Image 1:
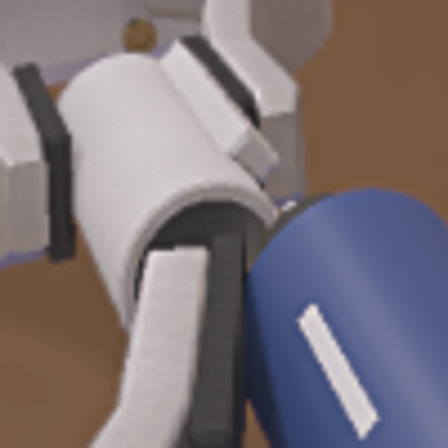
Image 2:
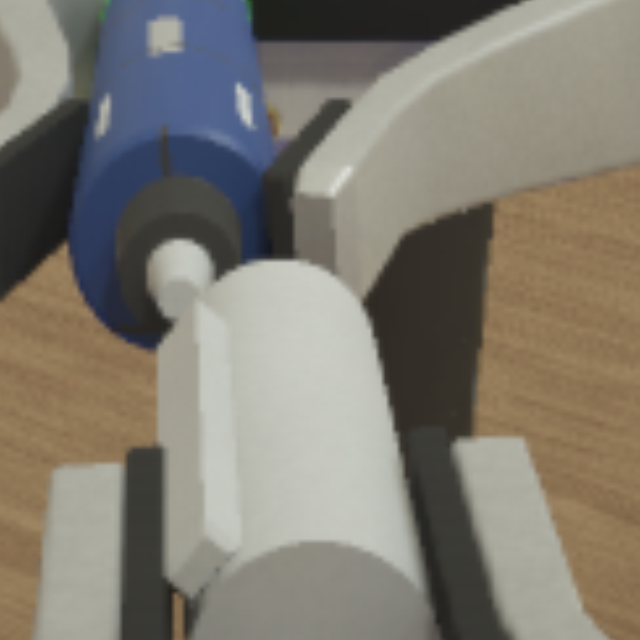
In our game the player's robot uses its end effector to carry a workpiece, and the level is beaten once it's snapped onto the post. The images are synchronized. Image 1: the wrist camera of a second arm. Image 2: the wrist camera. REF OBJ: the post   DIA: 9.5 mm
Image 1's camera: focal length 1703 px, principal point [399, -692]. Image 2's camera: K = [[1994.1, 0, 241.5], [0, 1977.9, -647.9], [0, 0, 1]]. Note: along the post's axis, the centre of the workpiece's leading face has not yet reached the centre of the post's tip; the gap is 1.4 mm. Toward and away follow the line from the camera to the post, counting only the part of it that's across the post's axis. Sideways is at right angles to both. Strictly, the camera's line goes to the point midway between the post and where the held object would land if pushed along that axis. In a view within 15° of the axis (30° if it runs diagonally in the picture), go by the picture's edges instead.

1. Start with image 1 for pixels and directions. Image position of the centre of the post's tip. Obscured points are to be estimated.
[296, 220]
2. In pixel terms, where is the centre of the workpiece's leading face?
[207, 277]
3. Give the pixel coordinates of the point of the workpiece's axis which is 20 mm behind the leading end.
[152, 181]
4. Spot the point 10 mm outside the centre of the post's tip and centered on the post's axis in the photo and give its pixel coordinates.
[259, 159]
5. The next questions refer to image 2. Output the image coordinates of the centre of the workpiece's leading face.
[277, 355]
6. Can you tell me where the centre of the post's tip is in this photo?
[179, 299]
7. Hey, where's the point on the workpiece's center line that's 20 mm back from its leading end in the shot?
[297, 521]
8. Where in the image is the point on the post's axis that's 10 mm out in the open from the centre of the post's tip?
[180, 353]
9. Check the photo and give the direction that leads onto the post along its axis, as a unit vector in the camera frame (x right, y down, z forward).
[-0.03, 0.13, 0.99]
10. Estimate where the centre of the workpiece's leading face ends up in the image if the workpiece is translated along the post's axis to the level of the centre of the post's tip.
[276, 347]
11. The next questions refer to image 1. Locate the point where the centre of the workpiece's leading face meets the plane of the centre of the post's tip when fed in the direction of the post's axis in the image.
[212, 287]
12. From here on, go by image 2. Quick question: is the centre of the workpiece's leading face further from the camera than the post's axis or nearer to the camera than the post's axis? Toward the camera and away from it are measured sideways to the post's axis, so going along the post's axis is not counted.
further
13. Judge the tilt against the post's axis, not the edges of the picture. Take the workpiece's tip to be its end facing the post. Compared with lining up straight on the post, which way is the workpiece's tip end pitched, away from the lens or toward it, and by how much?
Toward the lens, 6°
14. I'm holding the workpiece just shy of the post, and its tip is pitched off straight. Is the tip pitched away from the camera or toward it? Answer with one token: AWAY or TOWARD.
TOWARD
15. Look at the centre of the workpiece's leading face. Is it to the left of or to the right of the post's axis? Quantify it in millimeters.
right, 6 mm
